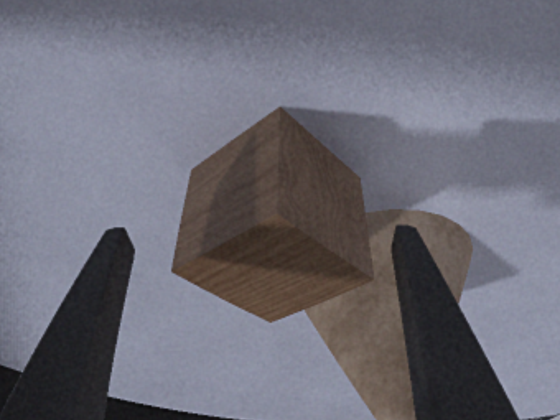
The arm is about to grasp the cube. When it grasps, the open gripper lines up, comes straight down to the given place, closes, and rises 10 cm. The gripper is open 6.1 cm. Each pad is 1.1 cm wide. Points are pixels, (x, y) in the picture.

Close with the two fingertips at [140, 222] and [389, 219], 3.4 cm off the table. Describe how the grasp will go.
It slips out as the fingers close.
